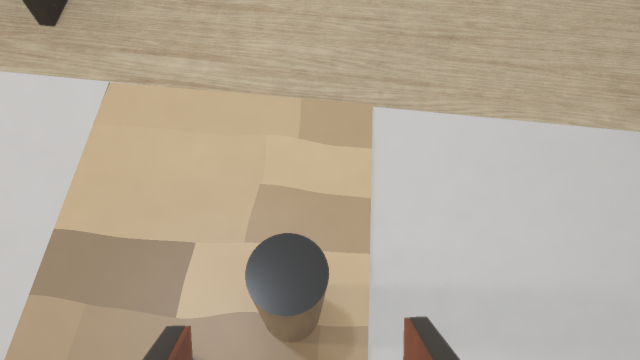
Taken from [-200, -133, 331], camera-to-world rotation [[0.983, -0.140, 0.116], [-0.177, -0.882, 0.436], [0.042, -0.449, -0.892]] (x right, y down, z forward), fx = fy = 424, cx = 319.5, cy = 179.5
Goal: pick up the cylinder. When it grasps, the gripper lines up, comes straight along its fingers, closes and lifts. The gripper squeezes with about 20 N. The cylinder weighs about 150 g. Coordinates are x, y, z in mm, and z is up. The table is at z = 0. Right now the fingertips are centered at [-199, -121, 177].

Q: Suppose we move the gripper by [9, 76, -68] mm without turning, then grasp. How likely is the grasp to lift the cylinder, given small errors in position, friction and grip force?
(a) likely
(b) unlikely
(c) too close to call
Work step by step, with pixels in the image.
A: Open fingertips: [230, 217] and [356, 214]
Their height above the table: 108 mm
Way in: clear.
The fingers overlap it by 19 mm from their tips.
They meet a corner or a slope.
That's too steep for friction to hold.
Answer: b

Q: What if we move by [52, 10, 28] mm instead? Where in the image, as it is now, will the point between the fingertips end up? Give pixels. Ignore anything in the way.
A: [463, 278]

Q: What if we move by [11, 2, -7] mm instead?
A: [327, 341]

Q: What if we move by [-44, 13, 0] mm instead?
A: [166, 334]
